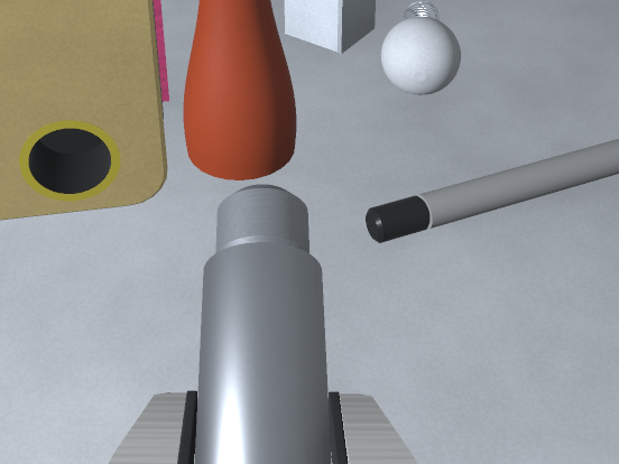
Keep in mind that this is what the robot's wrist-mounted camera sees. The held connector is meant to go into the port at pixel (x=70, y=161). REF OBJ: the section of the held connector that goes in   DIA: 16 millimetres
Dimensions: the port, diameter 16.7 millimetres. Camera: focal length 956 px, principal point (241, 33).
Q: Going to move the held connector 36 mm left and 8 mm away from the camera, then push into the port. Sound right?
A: Not yet. Swing the held connector's rear end 9 degrees right and 17 degrees toward the camera, pivoting on its tip. Then make that move, and guide it straight in.
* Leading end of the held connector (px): (262, 202)
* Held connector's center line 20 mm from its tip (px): (262, 306)
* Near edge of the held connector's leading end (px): (261, 184)
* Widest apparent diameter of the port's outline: 83 px
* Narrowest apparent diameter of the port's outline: 66 px
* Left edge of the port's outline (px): (28, 166)
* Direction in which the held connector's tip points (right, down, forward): [0.01, -0.73, 0.68]
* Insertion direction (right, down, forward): [-0.13, -0.49, 0.86]
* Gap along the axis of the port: 29 mm
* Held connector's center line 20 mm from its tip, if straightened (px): (281, 282)
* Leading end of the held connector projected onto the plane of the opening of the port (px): (240, 109)
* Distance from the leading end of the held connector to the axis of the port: 37 mm
